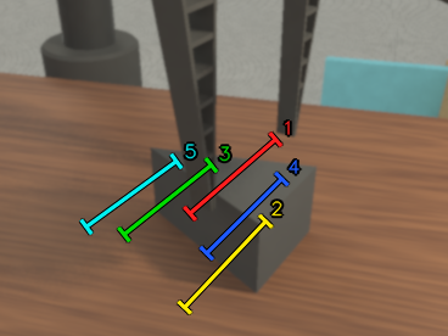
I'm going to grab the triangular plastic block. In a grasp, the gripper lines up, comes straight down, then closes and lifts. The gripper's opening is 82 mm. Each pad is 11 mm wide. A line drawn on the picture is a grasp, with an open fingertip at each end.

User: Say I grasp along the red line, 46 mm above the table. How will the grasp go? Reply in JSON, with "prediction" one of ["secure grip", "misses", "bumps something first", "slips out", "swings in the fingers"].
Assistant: {"prediction": "misses"}
